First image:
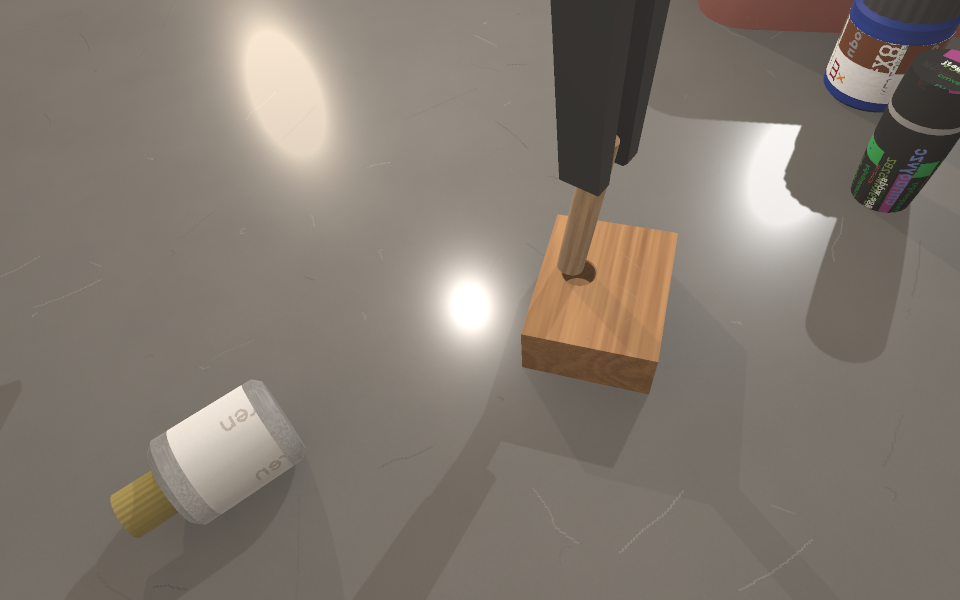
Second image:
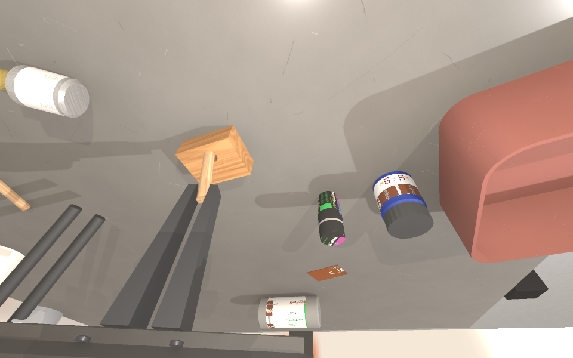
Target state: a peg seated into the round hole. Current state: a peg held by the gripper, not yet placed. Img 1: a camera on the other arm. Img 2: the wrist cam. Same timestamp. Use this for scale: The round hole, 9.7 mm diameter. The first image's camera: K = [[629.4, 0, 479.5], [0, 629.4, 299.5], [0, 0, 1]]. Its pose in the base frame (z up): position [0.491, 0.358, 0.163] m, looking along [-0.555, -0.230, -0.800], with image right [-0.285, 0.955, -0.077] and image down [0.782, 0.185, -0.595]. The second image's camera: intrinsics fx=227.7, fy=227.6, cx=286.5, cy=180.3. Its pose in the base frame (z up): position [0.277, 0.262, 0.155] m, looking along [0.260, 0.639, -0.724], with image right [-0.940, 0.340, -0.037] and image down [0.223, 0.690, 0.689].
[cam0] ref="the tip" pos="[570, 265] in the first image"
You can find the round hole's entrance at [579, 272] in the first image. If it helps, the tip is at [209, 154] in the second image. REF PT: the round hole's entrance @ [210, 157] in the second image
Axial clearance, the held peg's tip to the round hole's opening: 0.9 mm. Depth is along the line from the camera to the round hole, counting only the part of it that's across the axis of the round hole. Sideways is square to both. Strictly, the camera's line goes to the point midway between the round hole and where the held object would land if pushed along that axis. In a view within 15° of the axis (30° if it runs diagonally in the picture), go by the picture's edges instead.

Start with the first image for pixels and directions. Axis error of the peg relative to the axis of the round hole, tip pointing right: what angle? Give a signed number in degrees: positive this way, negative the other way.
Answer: -8

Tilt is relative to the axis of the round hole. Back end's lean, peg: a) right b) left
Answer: a

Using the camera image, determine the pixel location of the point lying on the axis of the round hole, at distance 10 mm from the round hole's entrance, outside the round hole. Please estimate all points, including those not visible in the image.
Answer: [580, 249]

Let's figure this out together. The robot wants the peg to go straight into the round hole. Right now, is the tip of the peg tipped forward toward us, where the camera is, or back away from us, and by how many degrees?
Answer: Forward toward us, 7 degrees.

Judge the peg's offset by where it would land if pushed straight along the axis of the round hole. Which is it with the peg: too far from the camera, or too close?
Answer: Too far from the camera, 1.5 mm.

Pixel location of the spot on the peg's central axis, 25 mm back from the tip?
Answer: [587, 198]

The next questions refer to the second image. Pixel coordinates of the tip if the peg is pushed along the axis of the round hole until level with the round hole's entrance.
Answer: [209, 154]

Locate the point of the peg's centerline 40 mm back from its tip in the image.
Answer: [203, 195]

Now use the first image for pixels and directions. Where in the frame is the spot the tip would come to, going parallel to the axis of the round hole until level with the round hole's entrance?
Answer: [570, 267]

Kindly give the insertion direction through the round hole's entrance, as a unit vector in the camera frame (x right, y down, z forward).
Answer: [0.08, 0.60, 0.80]

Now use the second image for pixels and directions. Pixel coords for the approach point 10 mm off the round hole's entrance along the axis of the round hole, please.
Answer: [206, 165]

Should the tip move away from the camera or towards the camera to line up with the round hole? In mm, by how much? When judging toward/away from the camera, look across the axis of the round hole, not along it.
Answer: away, 2.6 mm

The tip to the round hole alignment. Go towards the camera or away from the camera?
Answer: away
